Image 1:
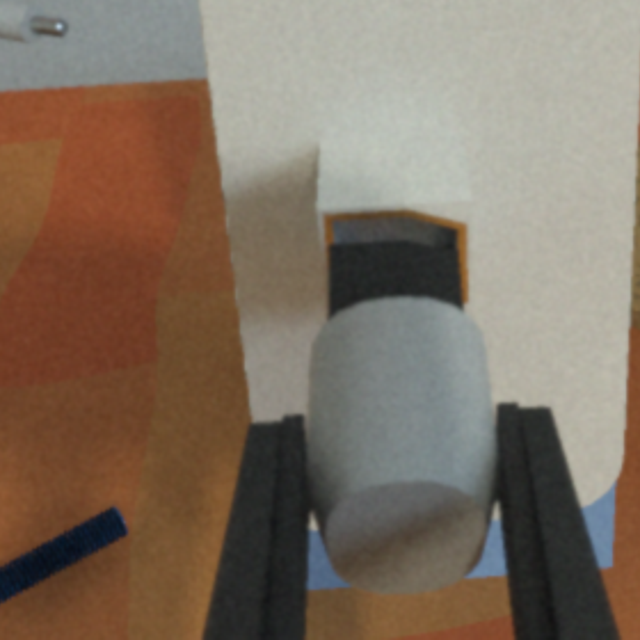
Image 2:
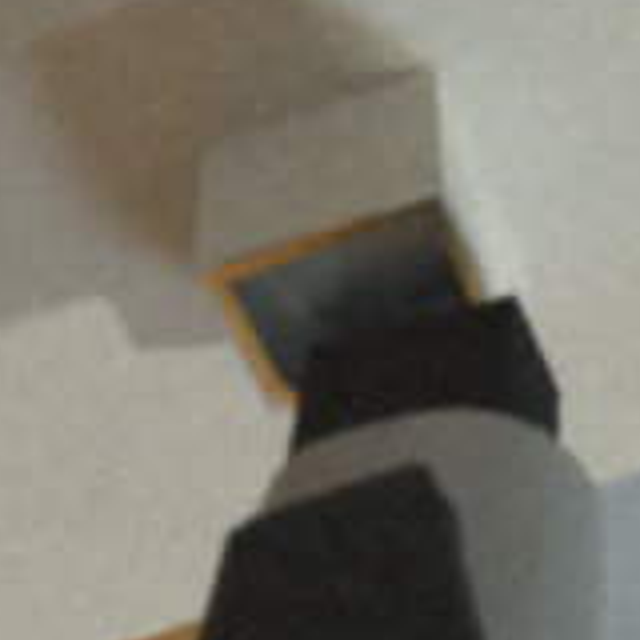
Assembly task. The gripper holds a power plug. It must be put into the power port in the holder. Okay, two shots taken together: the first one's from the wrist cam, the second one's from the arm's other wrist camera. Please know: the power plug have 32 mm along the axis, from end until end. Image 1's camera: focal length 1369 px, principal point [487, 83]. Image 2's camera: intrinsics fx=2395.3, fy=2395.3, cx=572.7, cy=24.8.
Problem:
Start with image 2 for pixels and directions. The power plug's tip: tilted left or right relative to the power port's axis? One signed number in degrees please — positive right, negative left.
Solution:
7
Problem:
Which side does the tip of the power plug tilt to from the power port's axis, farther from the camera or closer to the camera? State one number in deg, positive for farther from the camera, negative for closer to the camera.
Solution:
-2
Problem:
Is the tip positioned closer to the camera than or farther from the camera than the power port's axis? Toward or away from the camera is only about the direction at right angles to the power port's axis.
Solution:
Closer
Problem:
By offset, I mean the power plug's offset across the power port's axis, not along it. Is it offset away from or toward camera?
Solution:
Toward
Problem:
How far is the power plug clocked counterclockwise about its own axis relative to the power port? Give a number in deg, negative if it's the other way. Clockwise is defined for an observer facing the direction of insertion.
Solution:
-1
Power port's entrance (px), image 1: [398, 267]
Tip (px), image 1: [395, 285]
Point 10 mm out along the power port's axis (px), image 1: [400, 321]
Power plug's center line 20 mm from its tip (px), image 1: [401, 432]
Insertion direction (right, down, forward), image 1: [-0.08, -0.48, 0.88]
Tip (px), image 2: [451, 399]
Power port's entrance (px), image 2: [369, 329]
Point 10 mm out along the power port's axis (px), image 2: [370, 423]
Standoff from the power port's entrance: 10.7 mm
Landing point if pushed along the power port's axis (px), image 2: [445, 299]
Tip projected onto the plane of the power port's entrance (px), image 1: [393, 228]
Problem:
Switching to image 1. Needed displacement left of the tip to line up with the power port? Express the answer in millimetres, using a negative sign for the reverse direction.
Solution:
-0.4
